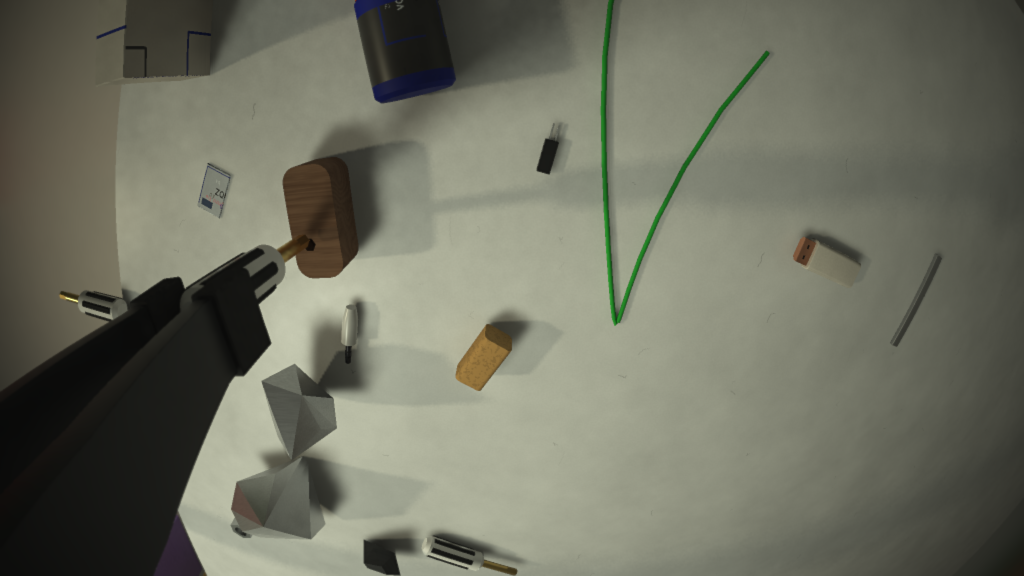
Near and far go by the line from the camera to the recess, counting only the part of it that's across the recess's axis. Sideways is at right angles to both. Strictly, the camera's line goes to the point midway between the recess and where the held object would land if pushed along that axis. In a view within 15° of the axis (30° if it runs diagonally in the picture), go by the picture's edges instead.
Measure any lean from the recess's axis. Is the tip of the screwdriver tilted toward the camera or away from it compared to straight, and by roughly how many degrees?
Away from the camera, 3°
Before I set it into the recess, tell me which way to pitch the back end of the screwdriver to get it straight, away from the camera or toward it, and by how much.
Away from the camera by 3°
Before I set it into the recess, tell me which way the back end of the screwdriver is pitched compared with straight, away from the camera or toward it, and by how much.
Toward the camera by 3°
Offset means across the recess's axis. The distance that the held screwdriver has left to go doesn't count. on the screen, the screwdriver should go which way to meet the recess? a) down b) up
a
